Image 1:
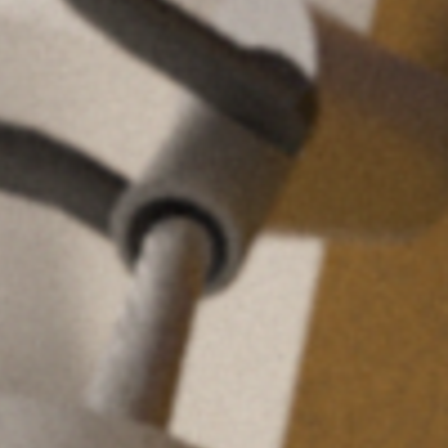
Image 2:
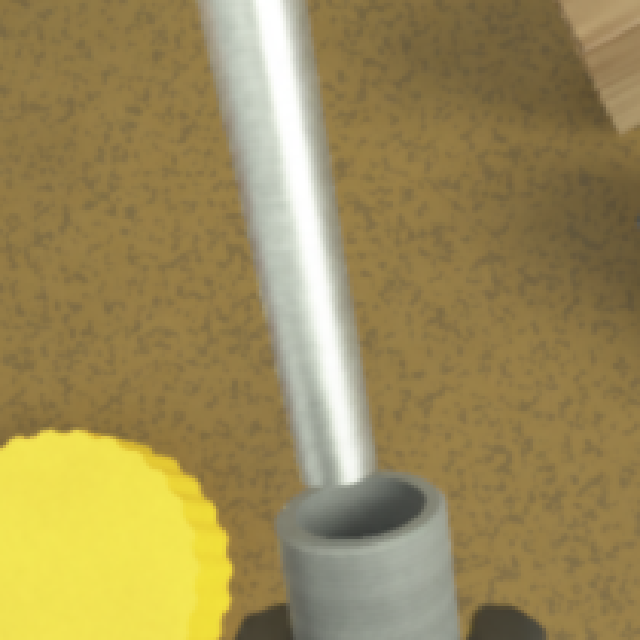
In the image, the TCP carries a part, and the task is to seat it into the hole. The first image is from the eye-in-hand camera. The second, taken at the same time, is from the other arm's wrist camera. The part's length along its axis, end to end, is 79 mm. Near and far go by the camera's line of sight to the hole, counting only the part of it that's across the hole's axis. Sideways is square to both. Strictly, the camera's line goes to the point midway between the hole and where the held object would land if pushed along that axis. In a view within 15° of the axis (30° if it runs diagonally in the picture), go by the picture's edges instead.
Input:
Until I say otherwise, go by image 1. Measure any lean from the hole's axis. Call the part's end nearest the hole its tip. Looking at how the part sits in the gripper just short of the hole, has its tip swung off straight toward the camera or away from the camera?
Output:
Its tip has swung 4.9° away from the camera.

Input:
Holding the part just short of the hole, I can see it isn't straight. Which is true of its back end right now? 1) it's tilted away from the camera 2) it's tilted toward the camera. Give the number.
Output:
2

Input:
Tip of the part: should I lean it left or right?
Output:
Right.

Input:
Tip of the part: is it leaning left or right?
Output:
Left.

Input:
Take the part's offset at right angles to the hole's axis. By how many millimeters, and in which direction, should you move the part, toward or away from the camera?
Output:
1.5 mm away from the camera
